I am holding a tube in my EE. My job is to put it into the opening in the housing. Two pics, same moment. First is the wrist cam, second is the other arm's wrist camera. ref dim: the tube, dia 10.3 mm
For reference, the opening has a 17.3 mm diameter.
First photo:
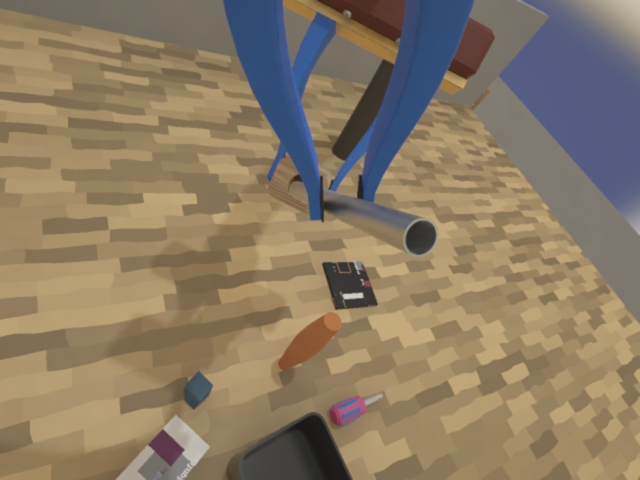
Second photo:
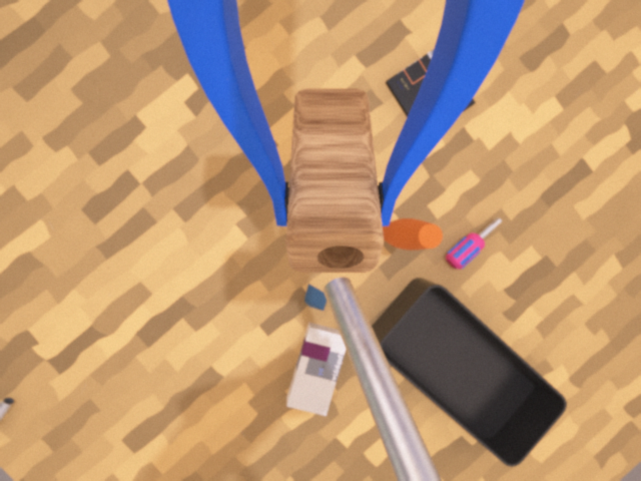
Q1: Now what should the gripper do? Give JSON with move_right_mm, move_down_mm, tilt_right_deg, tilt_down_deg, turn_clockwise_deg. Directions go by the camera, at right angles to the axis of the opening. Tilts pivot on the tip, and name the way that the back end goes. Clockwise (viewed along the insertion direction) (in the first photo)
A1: {"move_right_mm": 1.7, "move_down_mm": -0.2, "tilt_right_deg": -20, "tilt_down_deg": 0, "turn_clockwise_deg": 0}
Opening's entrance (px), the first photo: (302, 188)
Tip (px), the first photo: (297, 190)
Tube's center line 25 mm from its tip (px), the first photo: (309, 194)
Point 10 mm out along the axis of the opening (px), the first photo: (300, 189)
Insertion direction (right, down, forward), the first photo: [0.04, -0.23, 0.97]
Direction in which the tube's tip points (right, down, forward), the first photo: [-0.30, -0.22, 0.93]
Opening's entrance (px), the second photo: (340, 257)
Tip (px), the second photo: (337, 286)
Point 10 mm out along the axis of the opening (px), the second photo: (341, 282)
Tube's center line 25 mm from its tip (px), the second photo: (364, 350)
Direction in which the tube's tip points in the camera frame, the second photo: [-0.31, -0.72, 0.62]
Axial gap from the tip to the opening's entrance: 11 mm
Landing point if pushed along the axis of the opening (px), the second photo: (336, 259)
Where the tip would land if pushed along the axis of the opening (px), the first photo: (299, 188)
